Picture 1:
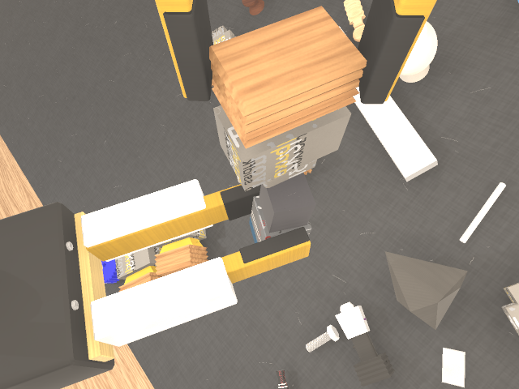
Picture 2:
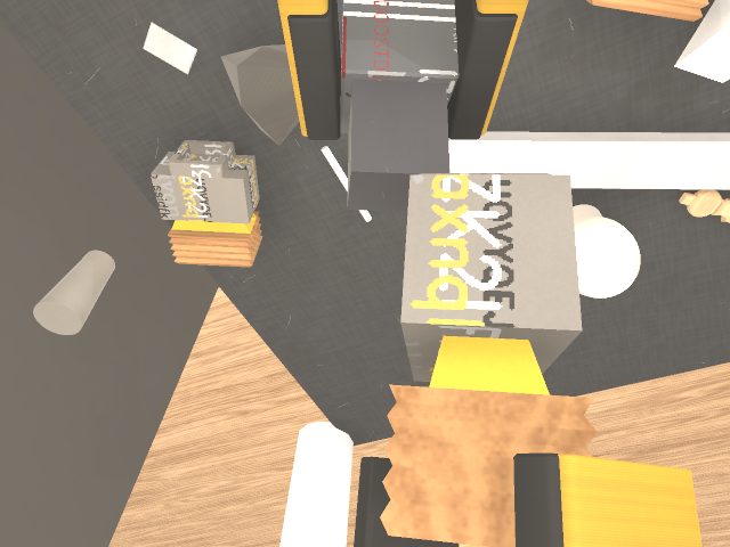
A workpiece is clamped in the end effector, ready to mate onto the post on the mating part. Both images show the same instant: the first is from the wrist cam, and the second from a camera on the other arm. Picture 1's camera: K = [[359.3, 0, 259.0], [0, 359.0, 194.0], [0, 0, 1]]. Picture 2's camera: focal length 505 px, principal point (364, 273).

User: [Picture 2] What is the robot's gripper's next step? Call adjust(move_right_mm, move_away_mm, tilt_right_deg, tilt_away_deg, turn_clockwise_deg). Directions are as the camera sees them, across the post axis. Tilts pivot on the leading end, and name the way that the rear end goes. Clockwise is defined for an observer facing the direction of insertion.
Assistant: adjust(-21.0, -4.4, 3, 8, 12)
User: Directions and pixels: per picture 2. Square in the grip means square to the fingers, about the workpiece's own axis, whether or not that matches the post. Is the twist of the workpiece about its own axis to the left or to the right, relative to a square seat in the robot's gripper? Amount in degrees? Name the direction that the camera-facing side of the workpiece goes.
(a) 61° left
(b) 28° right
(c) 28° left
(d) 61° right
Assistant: c
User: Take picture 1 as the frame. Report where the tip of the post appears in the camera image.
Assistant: (288, 190)
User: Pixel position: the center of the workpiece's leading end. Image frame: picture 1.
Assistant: (278, 155)
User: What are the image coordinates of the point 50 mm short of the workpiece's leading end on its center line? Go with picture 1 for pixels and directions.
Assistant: (283, 96)
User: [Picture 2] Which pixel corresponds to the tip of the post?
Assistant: (394, 193)
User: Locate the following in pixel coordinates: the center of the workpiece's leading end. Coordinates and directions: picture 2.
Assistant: (478, 207)
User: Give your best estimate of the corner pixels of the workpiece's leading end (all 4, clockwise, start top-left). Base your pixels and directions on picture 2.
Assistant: (413, 172), (556, 172), (532, 236), (418, 234)
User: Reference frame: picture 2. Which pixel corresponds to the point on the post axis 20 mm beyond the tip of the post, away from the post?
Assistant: (395, 269)
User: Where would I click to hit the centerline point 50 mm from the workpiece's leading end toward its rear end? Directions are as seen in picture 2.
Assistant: (477, 407)
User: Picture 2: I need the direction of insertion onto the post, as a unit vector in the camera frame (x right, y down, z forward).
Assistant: [0.01, -0.97, 0.26]
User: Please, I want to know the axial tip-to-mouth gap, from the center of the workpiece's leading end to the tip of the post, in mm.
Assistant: 3.1 mm
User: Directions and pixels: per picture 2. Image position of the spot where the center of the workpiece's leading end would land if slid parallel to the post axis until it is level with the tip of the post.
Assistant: (477, 196)
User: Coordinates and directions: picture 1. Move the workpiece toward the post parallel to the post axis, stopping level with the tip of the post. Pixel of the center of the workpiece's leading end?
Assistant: (277, 158)
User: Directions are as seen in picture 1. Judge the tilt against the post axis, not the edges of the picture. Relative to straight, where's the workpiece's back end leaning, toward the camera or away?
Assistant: It's leaning toward the camera.
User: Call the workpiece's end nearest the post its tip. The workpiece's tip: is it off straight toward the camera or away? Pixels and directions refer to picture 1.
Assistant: Away, by 8°.
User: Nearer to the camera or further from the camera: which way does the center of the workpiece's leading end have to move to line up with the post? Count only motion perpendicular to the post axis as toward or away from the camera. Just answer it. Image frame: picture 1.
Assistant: Nearer
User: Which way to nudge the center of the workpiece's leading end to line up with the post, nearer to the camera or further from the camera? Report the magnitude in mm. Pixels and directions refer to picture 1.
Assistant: Nearer, 18.7 mm
